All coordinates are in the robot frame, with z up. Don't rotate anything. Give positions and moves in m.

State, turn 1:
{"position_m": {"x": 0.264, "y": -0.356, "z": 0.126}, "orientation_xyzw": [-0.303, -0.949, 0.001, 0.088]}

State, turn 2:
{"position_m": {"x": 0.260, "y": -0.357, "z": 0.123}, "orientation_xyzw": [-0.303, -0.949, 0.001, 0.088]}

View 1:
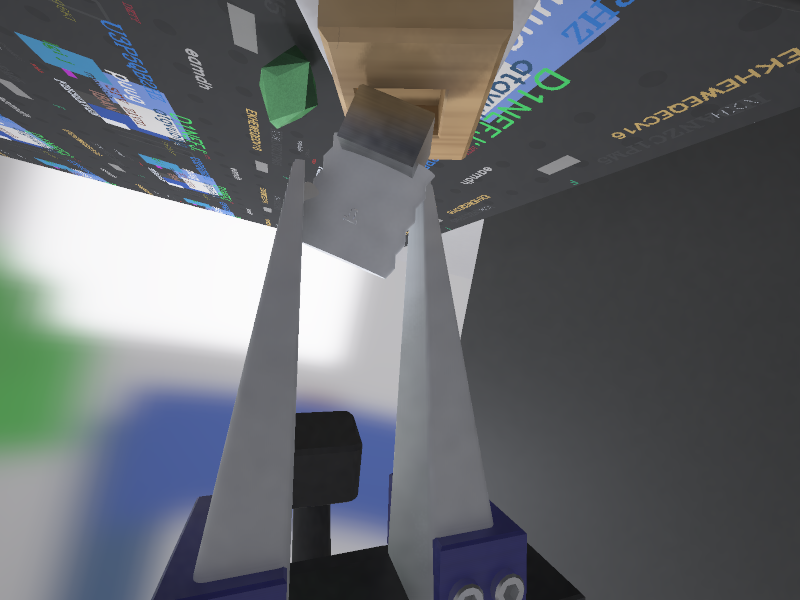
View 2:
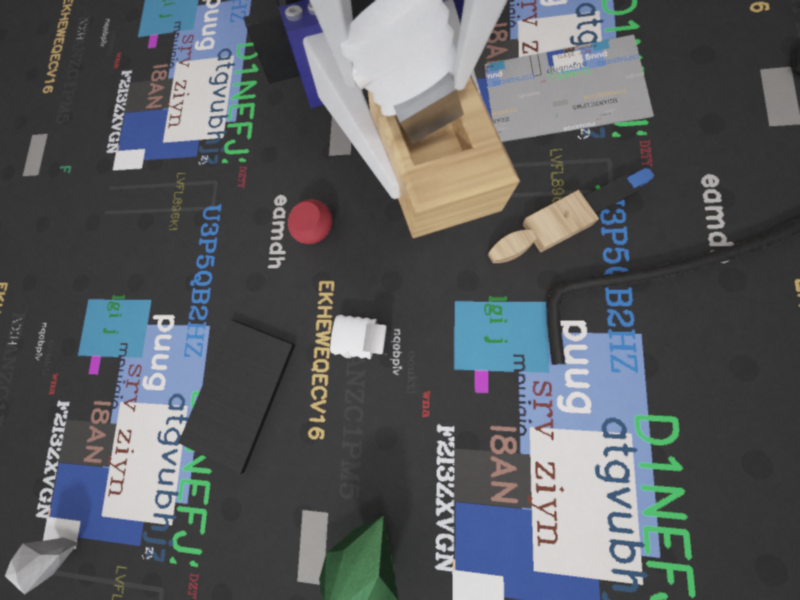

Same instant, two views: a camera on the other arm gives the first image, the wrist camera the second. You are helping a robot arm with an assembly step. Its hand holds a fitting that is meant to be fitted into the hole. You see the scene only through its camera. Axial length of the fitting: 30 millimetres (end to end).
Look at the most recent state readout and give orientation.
[-0.303, -0.949, 0.001, 0.088]
